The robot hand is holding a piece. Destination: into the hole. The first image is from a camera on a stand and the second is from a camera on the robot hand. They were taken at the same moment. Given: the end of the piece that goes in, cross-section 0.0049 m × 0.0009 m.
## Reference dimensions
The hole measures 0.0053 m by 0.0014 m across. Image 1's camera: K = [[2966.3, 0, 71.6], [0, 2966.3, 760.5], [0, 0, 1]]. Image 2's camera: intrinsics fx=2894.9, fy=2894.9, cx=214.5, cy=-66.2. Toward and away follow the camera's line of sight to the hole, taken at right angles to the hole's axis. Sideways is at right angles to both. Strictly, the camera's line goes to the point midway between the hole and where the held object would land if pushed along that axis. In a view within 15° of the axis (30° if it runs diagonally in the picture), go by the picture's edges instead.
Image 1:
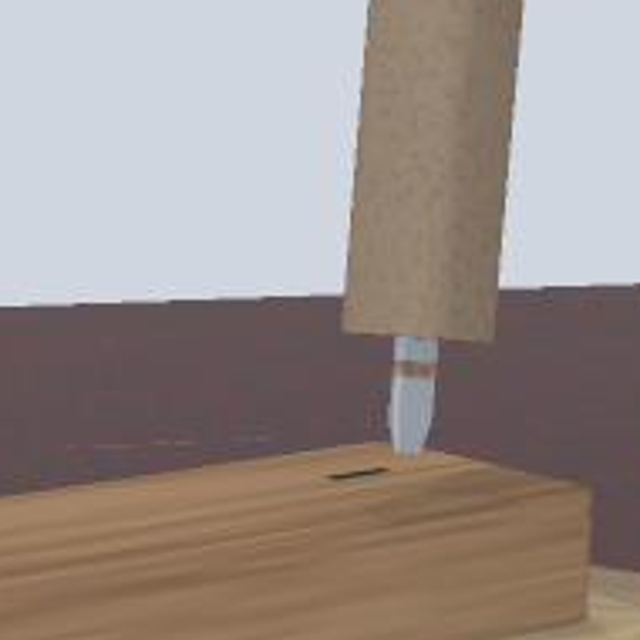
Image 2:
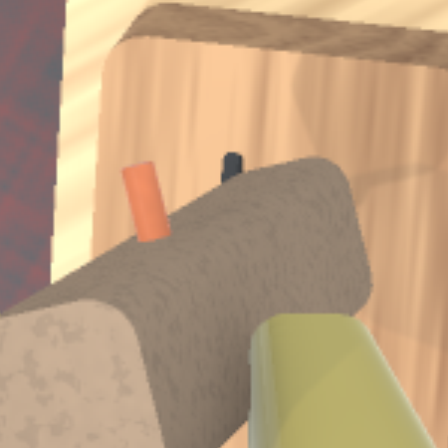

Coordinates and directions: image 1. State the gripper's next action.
Tilt the piece's back end 4° left and 9° closer to the camera, pivoting on its tip. Roll it 20° clockwise, as seen from its back end. Shift the piece 3.3 mm left and 5.0 mm farther from the camera. Then push it straight in.

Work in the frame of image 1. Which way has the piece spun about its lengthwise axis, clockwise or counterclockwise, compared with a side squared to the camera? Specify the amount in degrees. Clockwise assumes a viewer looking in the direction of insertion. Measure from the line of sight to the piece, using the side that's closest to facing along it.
clockwise, 30°

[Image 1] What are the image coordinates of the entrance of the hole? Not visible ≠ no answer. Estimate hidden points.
(358, 474)

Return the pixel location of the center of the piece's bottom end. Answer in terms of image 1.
(407, 452)

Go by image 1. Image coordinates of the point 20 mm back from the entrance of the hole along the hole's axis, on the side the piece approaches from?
(361, 181)

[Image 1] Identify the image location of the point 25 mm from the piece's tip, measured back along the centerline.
(440, 73)

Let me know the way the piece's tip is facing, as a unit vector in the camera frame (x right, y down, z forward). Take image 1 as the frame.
[-0.07, 0.99, 0.14]

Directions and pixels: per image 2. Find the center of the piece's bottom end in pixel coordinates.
(320, 224)

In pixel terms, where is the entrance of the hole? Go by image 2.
(231, 192)

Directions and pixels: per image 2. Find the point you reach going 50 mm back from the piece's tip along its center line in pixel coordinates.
(106, 388)

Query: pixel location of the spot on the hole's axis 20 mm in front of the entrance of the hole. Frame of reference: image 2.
(176, 300)

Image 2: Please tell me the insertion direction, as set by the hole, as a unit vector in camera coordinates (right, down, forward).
[0.16, -0.21, 0.96]

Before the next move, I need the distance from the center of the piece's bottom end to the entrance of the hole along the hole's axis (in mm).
2.5 mm

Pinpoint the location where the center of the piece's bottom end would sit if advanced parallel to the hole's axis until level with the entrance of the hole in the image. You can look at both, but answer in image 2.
(325, 212)

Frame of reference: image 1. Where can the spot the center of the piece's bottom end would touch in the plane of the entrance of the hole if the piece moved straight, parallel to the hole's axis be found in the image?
(406, 489)
